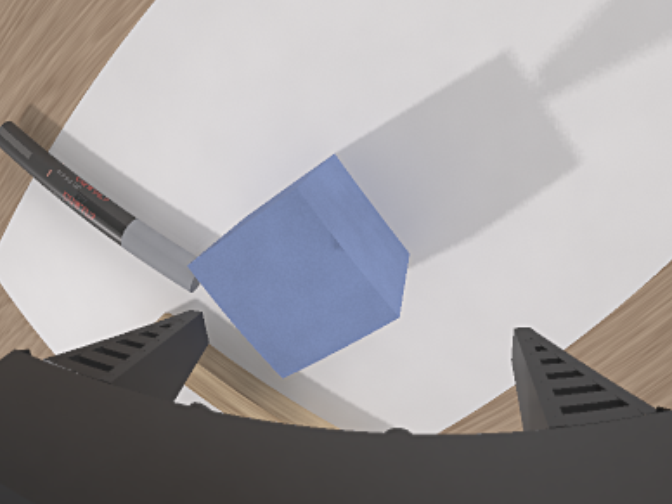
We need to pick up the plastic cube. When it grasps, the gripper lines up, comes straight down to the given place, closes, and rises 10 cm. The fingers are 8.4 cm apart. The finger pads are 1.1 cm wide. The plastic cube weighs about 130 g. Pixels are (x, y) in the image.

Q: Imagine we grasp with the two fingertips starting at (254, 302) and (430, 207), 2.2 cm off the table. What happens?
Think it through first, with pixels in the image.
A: Way in: clear.
The fingers overlap it by 3.0 cm from their tips.
Width at the pads: 5.2 cm
Once gripped, the pads press on it head-on.
Weight: about 130 g
Center of mass: (307, 261), 0.5 cm horizontally from the middle of where it's gripped
The pads can hold that.
Answer: It's held firmly, and lifts cleanly.
